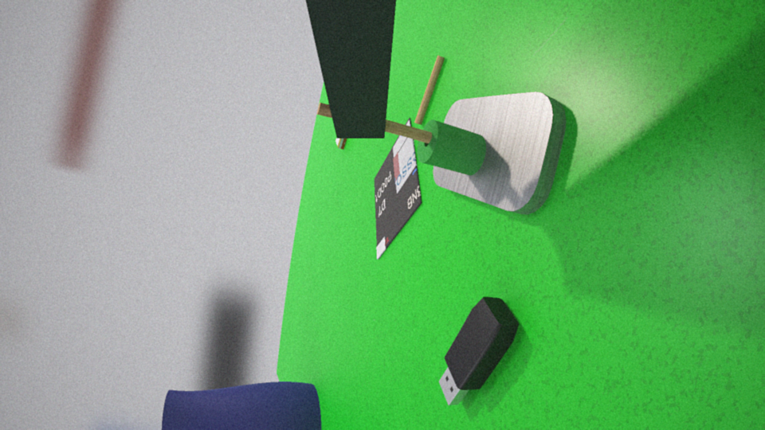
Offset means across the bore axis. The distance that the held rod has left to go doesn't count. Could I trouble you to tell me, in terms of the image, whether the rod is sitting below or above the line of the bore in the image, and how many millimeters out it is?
Above, 1 mm
